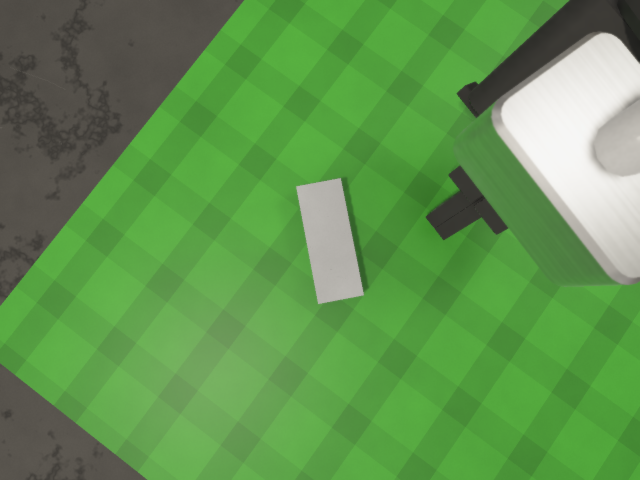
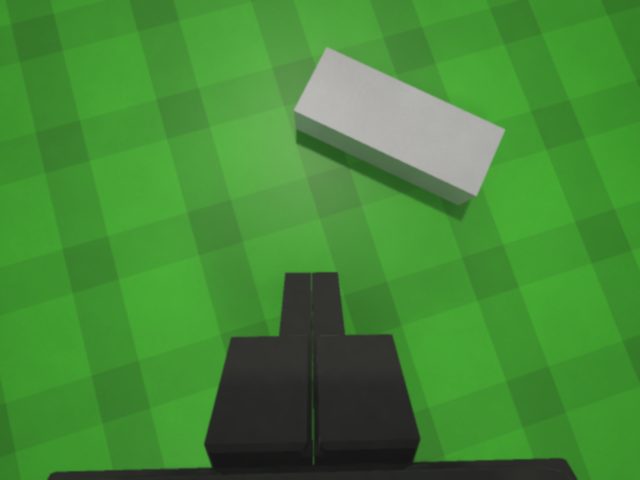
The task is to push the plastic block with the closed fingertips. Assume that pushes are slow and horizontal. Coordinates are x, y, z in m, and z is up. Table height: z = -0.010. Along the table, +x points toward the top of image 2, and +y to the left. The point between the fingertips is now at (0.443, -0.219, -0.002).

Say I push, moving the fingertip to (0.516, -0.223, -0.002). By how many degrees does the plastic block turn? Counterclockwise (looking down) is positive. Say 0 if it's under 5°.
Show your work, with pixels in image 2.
The push goes from (311, 294) to (323, 87).
In image 2, it goes mostly up.
The center of mass is at (395, 129).
The push's line passes left of the center of mass.
Pushing up, left of the center of mass, turns it clockwise.
Answer: -33
